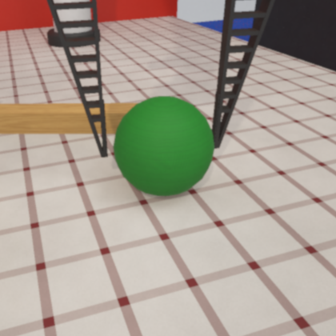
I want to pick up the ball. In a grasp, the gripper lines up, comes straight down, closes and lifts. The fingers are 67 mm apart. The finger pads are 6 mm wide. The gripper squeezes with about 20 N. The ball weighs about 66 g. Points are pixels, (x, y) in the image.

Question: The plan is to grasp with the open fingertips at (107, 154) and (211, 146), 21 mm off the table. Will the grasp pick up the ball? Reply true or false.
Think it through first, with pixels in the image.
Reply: Way in: clear.
The fingers overlap it by 37 mm from their tips.
Width at the pads: 57 mm
Once gripped, the pads press on it about 10° from head-on.
Weight: about 66 g
Center of mass: (163, 146), 10 mm horizontally from the middle of where it's gripped
The pads can hold that.
Answer: true
